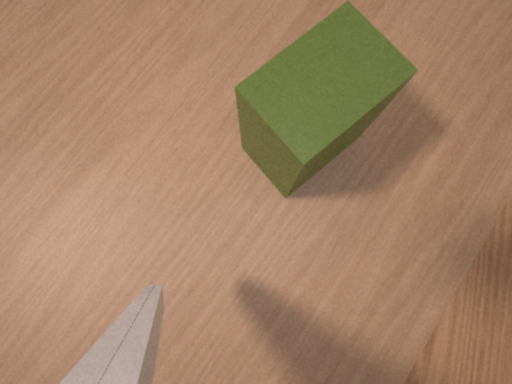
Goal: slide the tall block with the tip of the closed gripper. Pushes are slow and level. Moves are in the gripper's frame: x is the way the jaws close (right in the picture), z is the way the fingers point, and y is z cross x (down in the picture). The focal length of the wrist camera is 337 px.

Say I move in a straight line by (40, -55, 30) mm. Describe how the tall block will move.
It slides, and turns clockwise by about 10° (seen from above).

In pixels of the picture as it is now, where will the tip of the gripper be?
(274, 117)

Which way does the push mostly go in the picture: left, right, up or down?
up

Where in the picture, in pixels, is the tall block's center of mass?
(311, 117)
